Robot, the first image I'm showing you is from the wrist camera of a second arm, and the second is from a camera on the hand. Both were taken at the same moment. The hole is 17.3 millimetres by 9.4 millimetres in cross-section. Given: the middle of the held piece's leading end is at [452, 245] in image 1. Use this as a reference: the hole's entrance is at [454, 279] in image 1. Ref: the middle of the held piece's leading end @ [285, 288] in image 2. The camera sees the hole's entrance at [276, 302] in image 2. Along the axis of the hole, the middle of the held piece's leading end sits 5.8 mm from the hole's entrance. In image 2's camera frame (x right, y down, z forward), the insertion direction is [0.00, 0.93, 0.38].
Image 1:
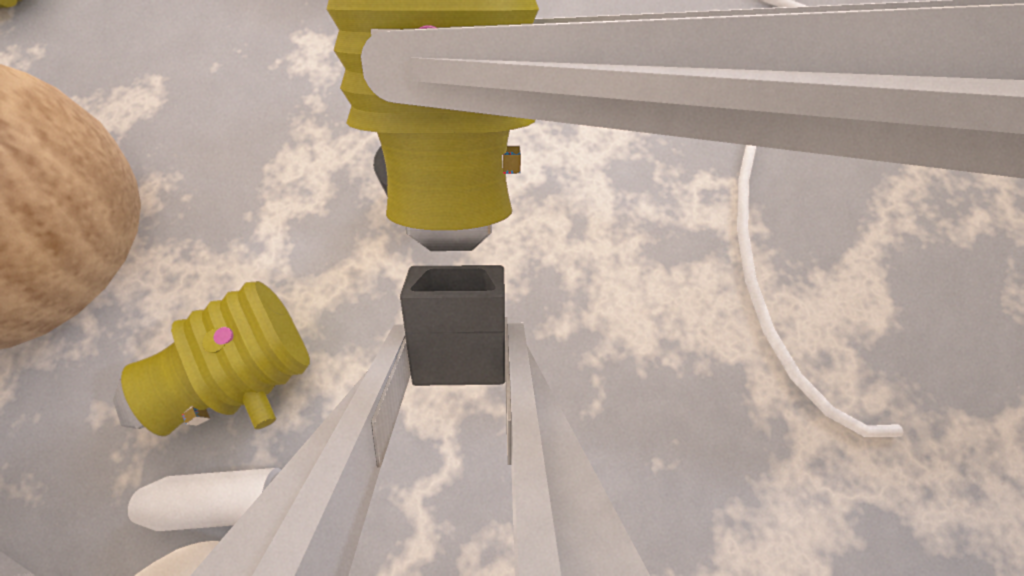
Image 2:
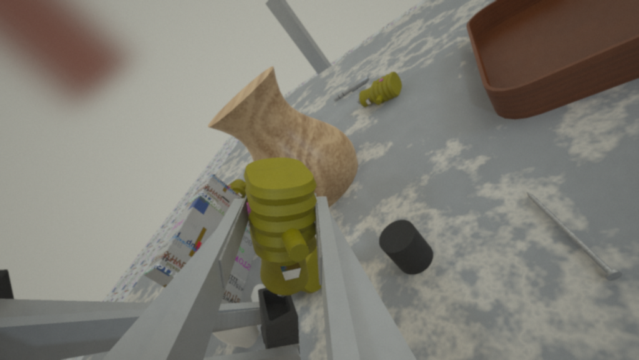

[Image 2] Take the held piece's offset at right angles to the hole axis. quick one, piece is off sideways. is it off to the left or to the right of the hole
to the right
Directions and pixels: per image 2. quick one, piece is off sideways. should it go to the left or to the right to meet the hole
to the left
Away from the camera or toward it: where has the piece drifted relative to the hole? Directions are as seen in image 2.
Away from it
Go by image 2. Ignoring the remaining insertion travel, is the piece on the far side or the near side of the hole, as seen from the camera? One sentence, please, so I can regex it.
It is on the far side.
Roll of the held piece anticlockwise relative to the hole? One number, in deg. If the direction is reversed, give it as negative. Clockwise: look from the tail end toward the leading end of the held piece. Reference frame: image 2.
0
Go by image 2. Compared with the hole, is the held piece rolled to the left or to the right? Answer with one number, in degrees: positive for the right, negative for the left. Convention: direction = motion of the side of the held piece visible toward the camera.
0
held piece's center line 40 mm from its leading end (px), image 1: [436, 28]
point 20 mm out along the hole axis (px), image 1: [448, 186]
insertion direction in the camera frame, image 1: [0.00, 0.85, 0.52]
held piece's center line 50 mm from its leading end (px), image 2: [278, 174]
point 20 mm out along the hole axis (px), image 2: [273, 262]
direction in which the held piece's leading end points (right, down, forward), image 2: [0.00, 0.93, 0.38]
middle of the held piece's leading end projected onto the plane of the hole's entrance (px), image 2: [285, 299]
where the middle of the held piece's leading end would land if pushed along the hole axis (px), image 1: [453, 270]
